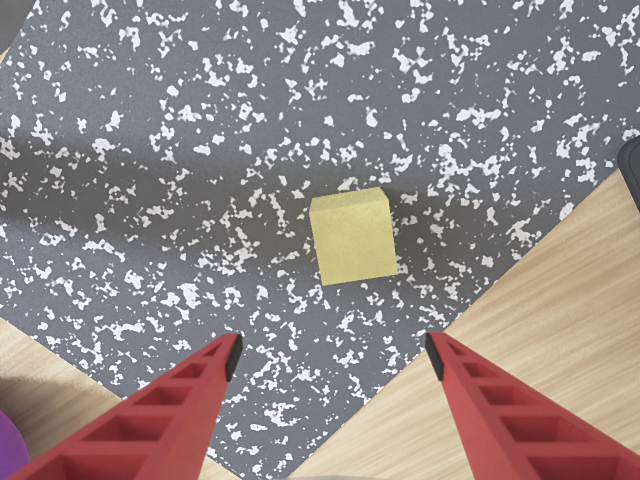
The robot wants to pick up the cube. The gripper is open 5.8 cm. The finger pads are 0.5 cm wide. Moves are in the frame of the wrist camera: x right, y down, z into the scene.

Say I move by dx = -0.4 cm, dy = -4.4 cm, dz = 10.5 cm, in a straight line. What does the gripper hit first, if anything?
The cube
